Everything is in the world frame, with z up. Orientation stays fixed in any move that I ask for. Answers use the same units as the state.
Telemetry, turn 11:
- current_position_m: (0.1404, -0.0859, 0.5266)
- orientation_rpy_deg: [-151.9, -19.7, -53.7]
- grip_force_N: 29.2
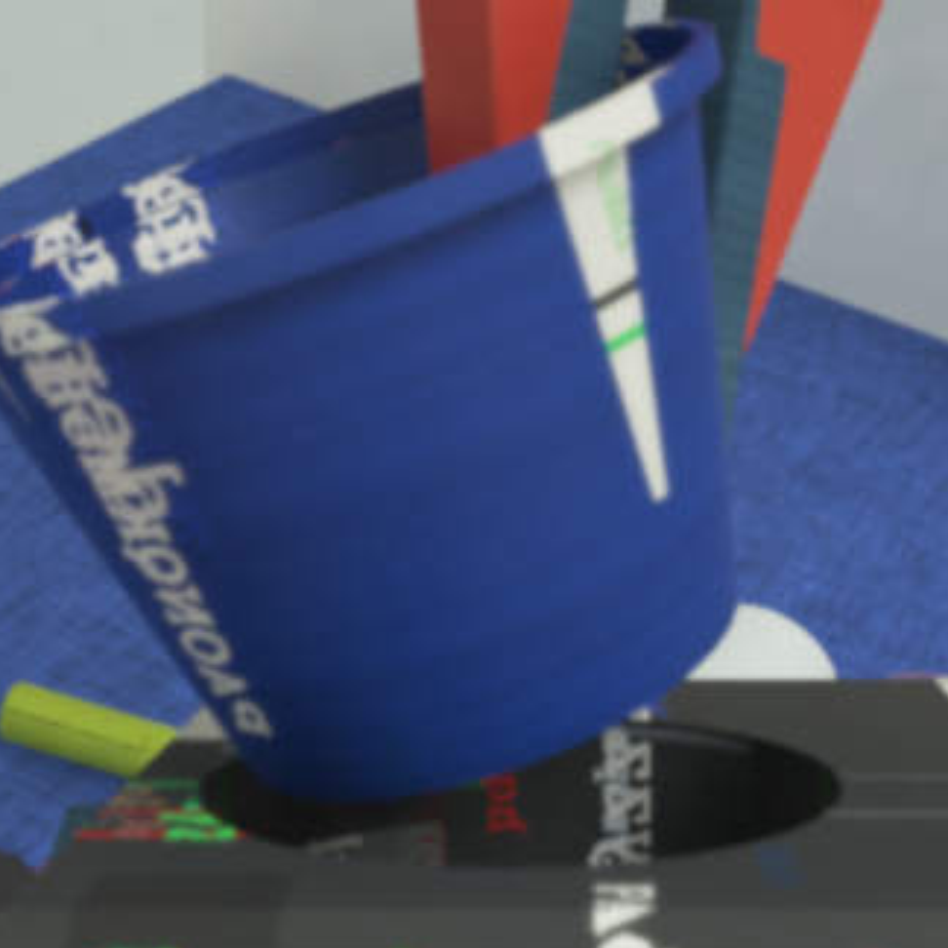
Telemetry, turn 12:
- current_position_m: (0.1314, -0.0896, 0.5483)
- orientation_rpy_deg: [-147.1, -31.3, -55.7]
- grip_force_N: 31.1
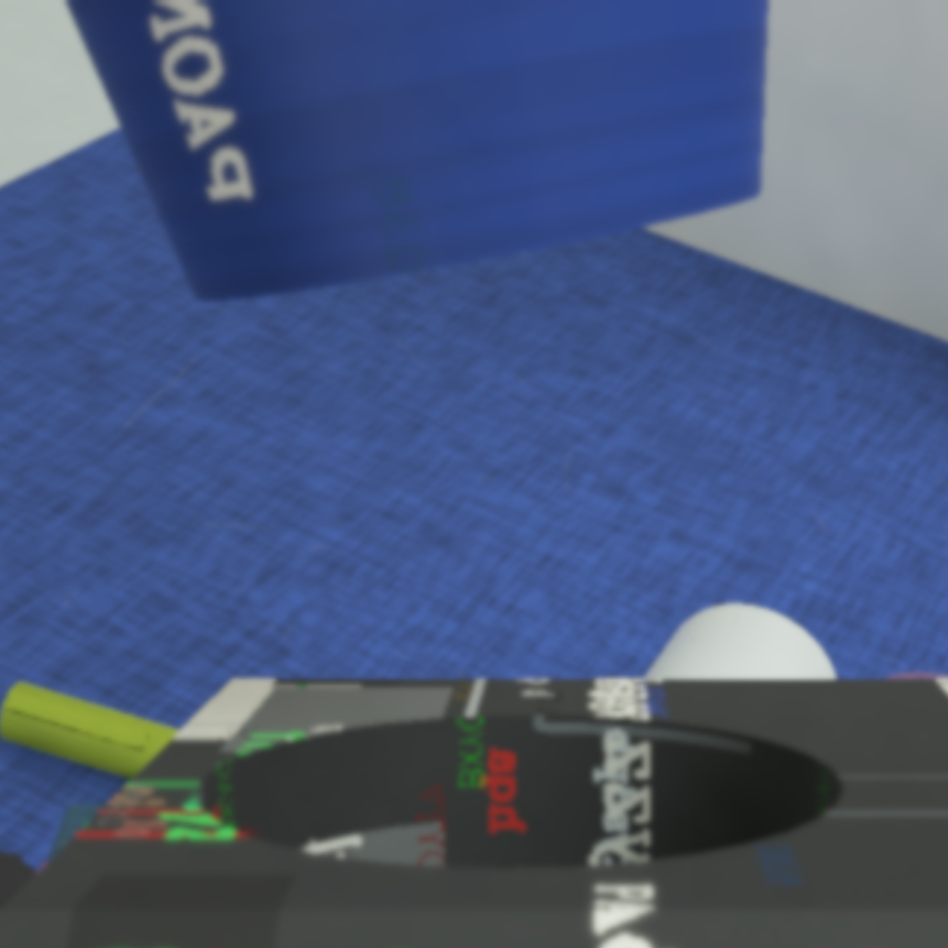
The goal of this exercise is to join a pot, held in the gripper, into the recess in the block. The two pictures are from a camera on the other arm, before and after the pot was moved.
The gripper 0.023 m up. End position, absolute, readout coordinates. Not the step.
(0.1314, -0.0896, 0.5713)
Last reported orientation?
[-147.1, -31.3, -55.7]
